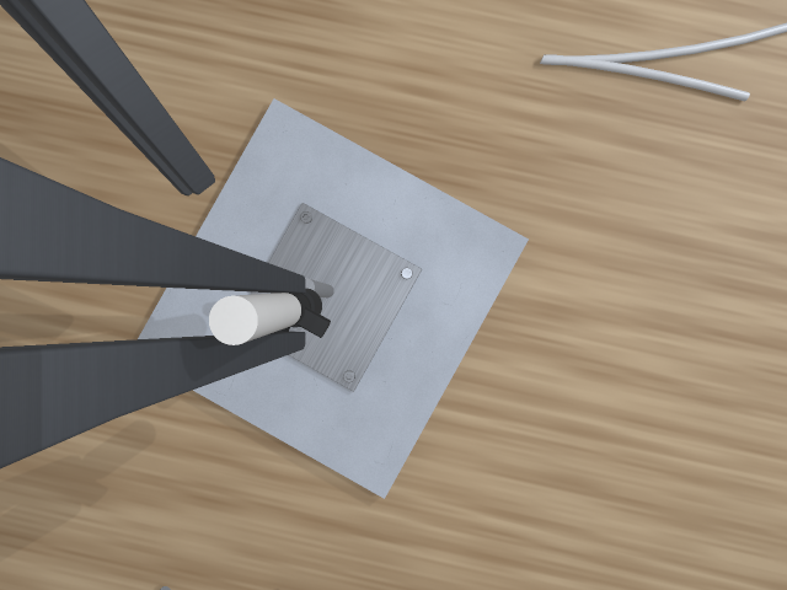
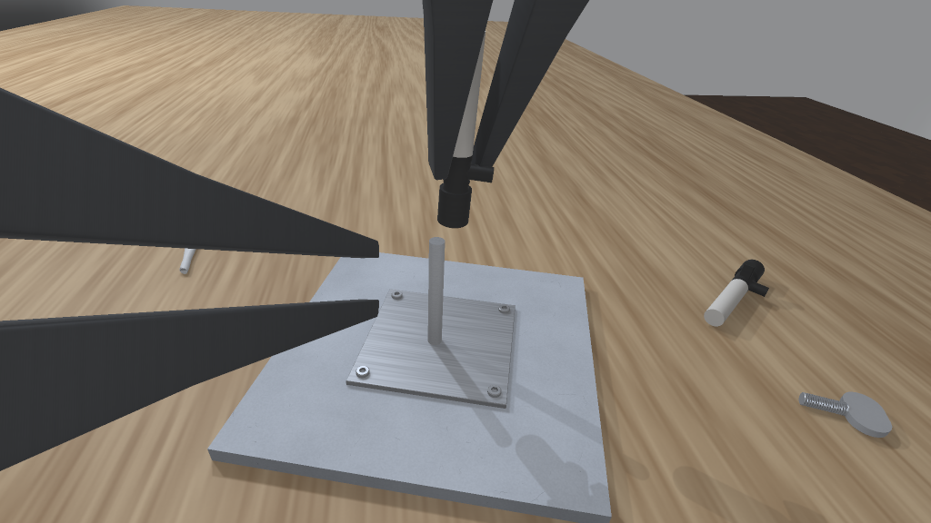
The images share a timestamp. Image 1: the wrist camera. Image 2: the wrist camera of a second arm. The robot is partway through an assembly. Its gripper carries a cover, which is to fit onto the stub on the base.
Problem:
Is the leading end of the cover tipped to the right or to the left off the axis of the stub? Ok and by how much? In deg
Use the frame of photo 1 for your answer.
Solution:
1 degree right
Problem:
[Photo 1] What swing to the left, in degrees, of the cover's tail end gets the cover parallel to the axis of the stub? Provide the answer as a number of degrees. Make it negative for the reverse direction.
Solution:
-1
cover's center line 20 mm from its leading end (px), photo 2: (457, 174)
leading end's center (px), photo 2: (452, 221)
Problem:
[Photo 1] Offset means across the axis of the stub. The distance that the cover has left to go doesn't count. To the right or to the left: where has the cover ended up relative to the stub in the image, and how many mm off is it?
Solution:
To the right, 1.1 mm
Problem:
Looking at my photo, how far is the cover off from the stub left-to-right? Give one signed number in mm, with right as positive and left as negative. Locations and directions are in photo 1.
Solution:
+1.1 mm
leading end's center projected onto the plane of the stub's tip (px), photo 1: (308, 305)
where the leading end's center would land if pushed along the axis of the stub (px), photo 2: (452, 237)
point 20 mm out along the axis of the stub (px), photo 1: (294, 284)
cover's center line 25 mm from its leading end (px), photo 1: (287, 309)
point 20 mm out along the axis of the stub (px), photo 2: (438, 195)
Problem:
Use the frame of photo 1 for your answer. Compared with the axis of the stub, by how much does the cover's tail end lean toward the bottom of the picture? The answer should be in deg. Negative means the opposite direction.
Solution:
+2
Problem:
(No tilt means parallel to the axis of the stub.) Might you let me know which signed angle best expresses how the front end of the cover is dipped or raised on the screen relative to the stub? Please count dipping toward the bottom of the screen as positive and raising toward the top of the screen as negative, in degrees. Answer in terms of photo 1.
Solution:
-2°
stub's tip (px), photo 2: (437, 241)
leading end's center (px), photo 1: (304, 305)
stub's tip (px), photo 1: (305, 287)
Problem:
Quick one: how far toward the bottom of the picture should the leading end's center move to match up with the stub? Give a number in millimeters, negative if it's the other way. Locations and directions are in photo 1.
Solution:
-6.9
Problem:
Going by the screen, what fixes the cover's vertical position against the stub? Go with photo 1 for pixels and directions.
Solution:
Bring it higher
